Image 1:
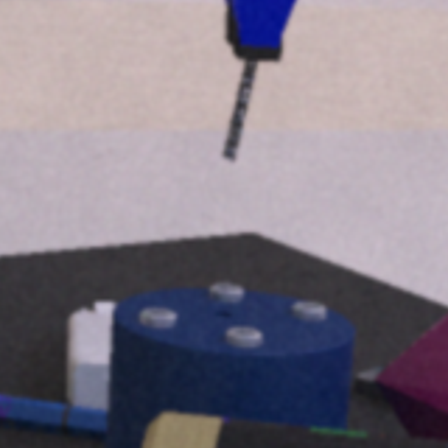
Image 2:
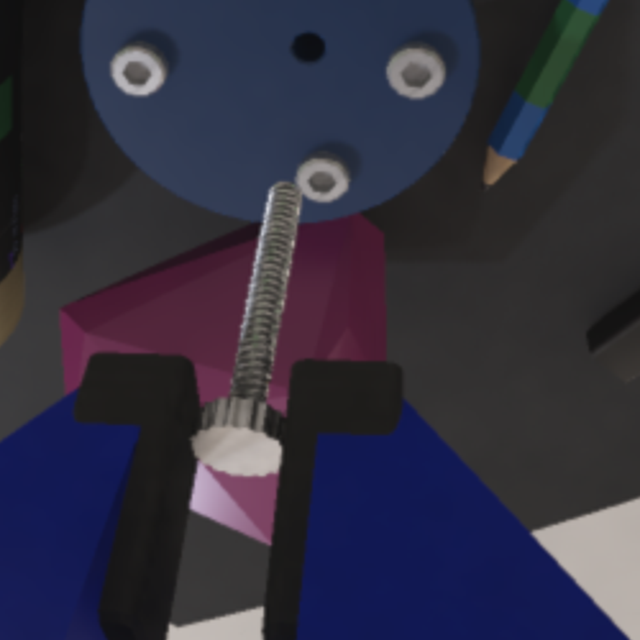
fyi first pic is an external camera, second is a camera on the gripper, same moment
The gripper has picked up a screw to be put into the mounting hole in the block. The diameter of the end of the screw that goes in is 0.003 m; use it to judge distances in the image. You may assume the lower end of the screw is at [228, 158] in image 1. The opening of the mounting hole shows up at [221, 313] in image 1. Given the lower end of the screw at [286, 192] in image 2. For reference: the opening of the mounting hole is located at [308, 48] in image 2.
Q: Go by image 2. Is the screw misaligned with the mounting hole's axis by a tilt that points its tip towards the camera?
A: Yes

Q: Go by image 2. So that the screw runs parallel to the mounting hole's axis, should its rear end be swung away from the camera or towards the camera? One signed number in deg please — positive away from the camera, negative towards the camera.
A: -9.5
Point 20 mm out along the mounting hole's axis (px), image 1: [227, 217]
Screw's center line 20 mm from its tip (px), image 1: [251, 61]
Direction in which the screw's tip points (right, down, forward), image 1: [-0.28, 0.90, 0.35]
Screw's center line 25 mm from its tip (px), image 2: [242, 431]
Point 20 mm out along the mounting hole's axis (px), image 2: [293, 131]
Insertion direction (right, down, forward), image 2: [0.03, -0.73, 0.69]
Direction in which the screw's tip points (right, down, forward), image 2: [0.08, -0.82, 0.56]
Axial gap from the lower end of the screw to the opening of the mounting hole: 31.9 mm
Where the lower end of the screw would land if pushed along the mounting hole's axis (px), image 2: [312, 44]
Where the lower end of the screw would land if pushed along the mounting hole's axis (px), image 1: [218, 312]

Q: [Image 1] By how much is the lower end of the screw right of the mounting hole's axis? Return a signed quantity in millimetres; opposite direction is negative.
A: -0.6

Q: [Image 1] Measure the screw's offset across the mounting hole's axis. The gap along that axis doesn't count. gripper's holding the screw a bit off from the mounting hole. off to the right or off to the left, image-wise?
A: to the left
